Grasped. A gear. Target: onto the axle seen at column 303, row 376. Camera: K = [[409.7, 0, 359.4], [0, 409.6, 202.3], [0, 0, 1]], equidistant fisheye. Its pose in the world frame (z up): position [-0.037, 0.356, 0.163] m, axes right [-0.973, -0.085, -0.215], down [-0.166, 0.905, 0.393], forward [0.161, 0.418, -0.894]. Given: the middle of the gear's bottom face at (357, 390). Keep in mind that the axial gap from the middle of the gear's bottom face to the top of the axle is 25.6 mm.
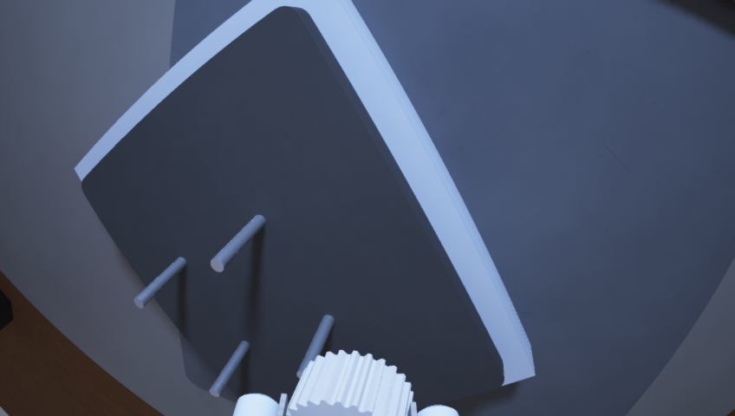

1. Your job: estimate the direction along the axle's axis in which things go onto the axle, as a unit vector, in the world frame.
[0.00, 0.00, -1.00]
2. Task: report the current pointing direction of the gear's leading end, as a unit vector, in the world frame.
[0.00, 0.00, -1.00]
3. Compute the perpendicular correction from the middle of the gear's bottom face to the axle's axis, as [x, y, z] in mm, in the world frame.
[23.4, 30.9, 0.0]
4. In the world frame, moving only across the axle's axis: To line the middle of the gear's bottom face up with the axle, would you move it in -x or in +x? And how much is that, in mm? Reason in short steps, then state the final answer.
Move right ≈ -16.9 mm, along [-0.98, 0.20, 0.00]
Move away from the camera ≈ 34.9 mm, along [0.20, 0.98, 0.00]
x: -16.9 × -0.98 + 34.9 × 0.2 = 23.5 mm
=> +x, 23.5 mm
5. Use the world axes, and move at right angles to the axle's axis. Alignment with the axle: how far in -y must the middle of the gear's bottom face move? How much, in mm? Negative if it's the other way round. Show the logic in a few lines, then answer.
Move right ≈ -16.9 mm, along [-0.98, 0.20, 0.00]
Move away from the camera ≈ 34.9 mm, along [0.20, 0.98, 0.00]
y: -16.9 × 0.2 + 34.9 × 0.98 = 30.8 mm
=> -30.8
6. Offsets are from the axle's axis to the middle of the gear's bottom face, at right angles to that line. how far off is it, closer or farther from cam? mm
closer, 34.9 mm
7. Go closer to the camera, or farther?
Farther.
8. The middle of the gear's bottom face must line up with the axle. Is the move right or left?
Left
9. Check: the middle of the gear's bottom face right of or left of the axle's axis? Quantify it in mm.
Right, 16.9 mm
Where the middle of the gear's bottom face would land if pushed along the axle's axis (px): (375, 328)
